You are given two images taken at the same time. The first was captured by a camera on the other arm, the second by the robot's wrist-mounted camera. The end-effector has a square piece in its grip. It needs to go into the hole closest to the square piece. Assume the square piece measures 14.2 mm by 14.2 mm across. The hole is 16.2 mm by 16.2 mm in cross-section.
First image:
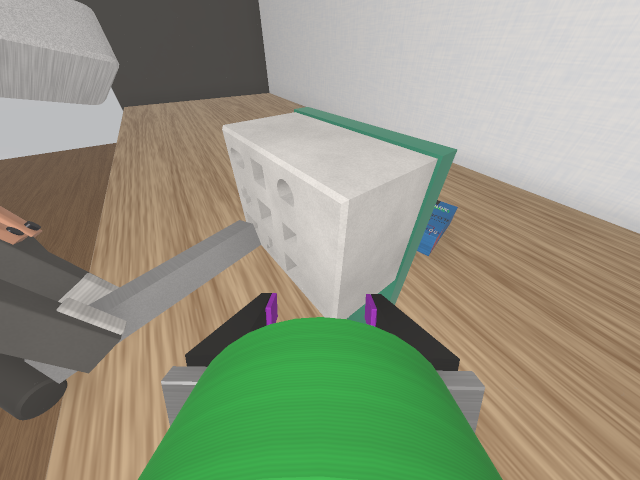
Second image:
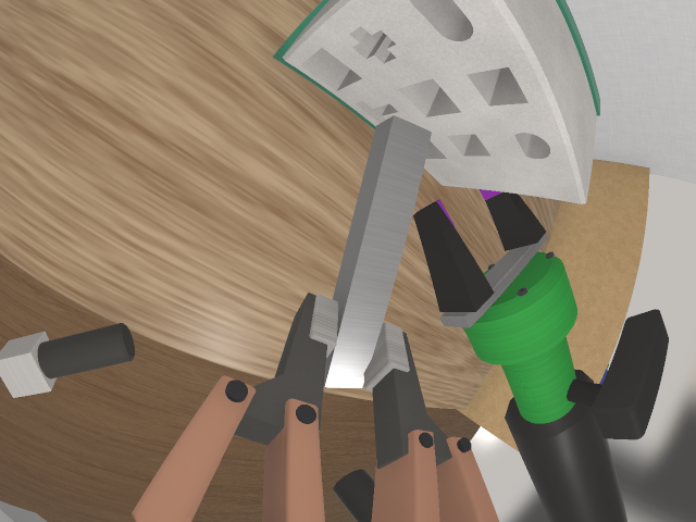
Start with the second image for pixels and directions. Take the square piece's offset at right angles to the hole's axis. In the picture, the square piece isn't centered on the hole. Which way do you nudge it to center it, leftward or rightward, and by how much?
Rightward, 4.0 mm
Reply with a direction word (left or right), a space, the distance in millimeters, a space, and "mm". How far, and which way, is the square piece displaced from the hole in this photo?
left 4.0 mm
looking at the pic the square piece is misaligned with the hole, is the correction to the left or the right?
to the right
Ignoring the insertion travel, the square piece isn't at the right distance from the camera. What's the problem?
It's too far from the camera.
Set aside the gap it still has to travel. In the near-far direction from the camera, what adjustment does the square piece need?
Move it nearer the camera.
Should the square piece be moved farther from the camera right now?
No
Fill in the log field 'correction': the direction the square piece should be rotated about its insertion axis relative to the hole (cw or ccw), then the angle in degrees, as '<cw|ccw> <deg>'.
cw 15
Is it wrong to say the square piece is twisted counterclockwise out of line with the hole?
No
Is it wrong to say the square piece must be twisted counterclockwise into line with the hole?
Yes
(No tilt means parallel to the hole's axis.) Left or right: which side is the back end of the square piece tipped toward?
Right
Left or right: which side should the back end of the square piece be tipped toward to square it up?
Left
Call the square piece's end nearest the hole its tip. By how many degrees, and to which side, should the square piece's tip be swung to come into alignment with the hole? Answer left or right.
10 degrees, right
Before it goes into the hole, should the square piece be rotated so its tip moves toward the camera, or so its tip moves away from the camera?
It should be rotated so its tip moves away from the camera.
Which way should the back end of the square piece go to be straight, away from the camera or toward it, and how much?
Toward the camera, 8 degrees.
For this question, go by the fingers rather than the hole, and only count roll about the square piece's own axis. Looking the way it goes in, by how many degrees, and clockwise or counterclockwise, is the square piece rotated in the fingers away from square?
It's rotated 8° clockwise away from square.
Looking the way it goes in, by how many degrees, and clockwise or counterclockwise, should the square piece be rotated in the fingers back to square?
It should be rotated 8° counterclockwise back to square.
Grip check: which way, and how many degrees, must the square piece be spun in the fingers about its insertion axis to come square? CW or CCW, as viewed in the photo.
CCW 8°
